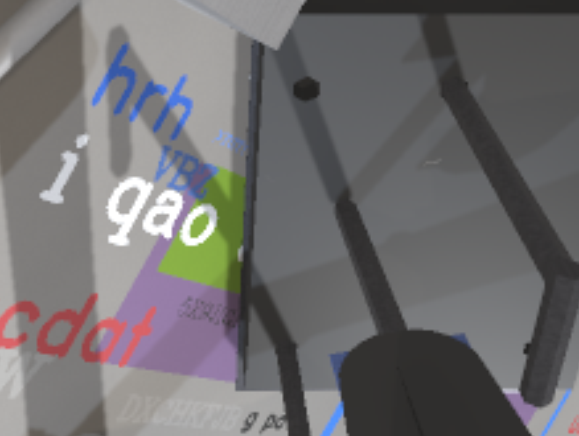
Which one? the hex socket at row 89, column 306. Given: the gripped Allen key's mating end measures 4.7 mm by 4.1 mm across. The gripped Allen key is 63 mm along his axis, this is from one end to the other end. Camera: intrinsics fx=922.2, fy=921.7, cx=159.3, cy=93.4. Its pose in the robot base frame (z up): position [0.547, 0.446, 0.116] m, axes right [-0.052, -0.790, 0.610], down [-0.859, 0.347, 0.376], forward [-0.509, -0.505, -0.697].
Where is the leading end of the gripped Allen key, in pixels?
(344, 208)
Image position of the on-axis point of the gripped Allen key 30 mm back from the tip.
(379, 296)
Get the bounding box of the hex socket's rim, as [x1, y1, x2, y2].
[293, 76, 320, 101]
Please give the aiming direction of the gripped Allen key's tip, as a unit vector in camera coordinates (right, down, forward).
[-0.01, -0.38, 0.92]
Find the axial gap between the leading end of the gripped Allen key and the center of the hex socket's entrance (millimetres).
0.9 mm
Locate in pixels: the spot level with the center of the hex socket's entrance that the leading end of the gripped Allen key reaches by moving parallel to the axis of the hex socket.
(344, 205)
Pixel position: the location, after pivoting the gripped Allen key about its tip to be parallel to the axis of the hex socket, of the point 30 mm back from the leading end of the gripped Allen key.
(374, 311)
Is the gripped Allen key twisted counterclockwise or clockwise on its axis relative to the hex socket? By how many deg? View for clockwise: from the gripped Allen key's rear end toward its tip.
Hard to tell from this view: probably between 11 deg clockwise and 18 deg counterclockwise. I'd look again from closer, or from another side.
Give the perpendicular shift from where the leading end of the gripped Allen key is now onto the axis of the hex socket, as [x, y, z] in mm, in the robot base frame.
[26.8, 5.8, -5.7]
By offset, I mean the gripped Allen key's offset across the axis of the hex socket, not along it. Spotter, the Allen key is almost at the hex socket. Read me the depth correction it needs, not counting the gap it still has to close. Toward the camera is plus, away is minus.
+28.0 mm
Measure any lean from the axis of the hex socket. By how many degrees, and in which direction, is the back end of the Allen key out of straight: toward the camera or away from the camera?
6°, toward the camera
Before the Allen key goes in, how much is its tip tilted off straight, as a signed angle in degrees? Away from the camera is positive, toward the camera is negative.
+6°
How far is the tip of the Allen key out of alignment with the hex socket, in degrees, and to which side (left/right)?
3 degrees, left
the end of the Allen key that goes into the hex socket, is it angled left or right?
left
